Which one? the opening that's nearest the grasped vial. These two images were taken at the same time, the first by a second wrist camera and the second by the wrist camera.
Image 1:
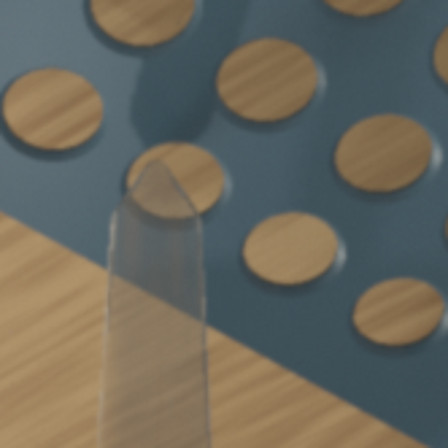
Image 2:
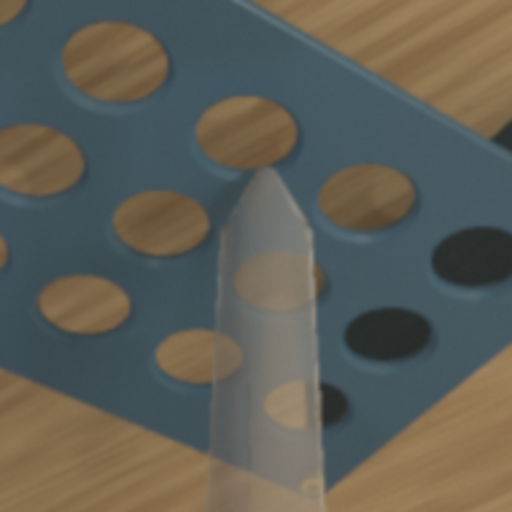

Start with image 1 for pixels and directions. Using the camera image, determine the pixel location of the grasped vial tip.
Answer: [156, 167]
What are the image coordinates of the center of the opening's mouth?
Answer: [176, 187]
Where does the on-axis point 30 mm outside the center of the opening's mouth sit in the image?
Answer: [179, 344]
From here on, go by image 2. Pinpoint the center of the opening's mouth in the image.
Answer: [246, 139]
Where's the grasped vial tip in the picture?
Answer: [266, 175]
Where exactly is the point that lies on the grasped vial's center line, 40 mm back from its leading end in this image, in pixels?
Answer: [265, 422]
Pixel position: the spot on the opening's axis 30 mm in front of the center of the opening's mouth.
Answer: [241, 306]
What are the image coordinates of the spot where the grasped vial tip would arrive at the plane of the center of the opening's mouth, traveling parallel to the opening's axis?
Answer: [266, 166]
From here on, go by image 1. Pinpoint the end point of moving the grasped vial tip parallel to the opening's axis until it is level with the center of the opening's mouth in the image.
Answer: [156, 159]
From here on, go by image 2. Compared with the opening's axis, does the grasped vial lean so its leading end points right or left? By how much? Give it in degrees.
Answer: 0 degrees
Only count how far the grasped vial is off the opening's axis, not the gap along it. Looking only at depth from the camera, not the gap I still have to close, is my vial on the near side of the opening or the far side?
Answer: It's on the far side.
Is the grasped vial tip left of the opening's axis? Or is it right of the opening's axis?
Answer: right
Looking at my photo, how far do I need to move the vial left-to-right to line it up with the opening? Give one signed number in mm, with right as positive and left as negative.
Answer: -3.4 mm
